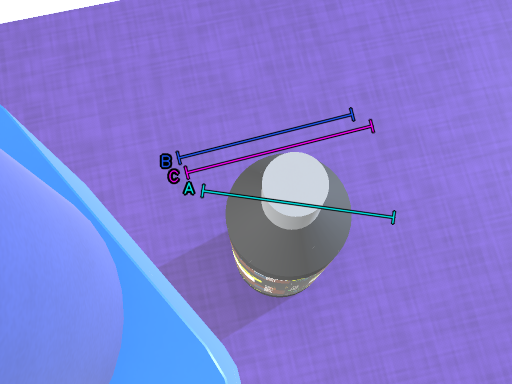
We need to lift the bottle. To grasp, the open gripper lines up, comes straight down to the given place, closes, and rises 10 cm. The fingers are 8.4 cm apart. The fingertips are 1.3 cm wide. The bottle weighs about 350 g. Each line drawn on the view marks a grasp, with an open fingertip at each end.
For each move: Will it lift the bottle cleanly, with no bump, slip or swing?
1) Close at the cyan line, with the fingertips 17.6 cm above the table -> Yes.
